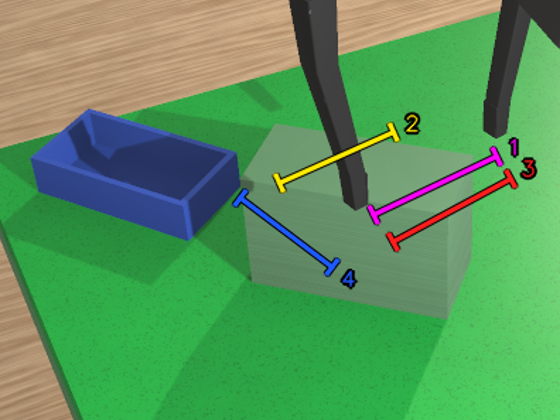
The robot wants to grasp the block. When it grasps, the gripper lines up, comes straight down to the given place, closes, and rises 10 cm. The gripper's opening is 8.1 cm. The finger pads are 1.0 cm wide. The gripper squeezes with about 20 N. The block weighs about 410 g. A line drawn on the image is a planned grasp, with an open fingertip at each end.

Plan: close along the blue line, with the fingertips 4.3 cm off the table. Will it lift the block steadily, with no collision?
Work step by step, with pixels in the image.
Open fingertips: (240, 197) and (332, 267)
Way in: clear.
The fingers overlap it by 3.1 cm from their tips.
They meet a corner or a slope.
That's too steep for friction to hold.
Answer: No
